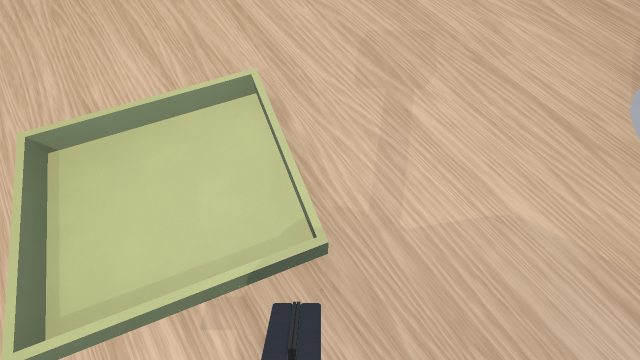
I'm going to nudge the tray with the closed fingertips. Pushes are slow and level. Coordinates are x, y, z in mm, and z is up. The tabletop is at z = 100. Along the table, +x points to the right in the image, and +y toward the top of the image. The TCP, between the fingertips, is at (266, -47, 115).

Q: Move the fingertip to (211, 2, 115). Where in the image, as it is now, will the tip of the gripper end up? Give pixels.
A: (188, 215)

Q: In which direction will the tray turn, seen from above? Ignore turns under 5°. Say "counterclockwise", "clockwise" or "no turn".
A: no turn

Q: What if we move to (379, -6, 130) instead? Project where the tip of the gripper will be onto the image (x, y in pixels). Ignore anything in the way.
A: (565, 218)
